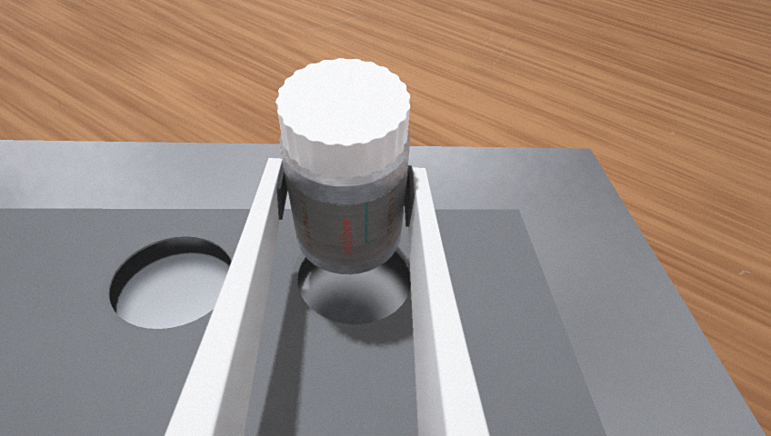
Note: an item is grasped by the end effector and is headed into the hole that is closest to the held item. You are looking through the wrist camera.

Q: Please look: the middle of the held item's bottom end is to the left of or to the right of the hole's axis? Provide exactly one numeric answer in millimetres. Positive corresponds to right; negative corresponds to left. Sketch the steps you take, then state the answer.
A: Bottom at [349, 233], hole at [354, 274]
Gap along the axis ≈ 13.8 mm
Pushed straight in, it lands at [348, 258]
Its miss has a component of 7.1 px left
Scale that way ≈ 2.72 px/mm
Offset = 7.1 / 2.72 = 2.6 mm
Answer: -2.6
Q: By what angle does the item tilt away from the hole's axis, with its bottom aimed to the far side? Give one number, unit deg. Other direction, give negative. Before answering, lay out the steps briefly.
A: If it were straight, the item would be seen about 44° from end-on
It's seen about 36° from end-on
Its tail end leans 44 - 36 = 8° to the near side, so its bottom points to the far side
Answer: 8
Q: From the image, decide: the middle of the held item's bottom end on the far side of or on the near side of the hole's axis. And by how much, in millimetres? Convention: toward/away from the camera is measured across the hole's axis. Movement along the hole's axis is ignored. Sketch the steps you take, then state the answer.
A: Bottom at [349, 233], hole at [354, 274]
Gap along the axis ≈ 13.8 mm
Pushed straight in, it lands at [348, 258]
Its miss has a component of 16.0 px to the far side
Scale that way ≈ 2.07 px/mm
Offset = 16.0 / 2.07 = 7.7 mm
Answer: 7.7 mm to the far side
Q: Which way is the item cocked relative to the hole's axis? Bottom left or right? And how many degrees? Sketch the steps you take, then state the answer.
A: Bottom at [349, 233]
50 mm back along its center line: [344, 127]
If it were straight, that would be at [353, 111]
The difference has a component of 7.5 px left
At about 3.55 px/mm, that's 7.5 / 3.55 = 2.1 mm
Its tail end leans asin(2.1 / 50) = 2° that way, so its bottom points right
Answer: 2° right
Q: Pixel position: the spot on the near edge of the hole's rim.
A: [353, 322]
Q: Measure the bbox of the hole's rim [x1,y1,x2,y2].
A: [297, 234, 411, 322]
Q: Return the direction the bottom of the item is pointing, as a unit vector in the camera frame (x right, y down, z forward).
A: [-0.03, 0.61, 0.79]
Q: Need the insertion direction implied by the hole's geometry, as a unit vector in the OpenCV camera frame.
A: [-0.07, 0.72, 0.69]
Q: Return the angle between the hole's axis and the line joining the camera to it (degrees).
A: 40
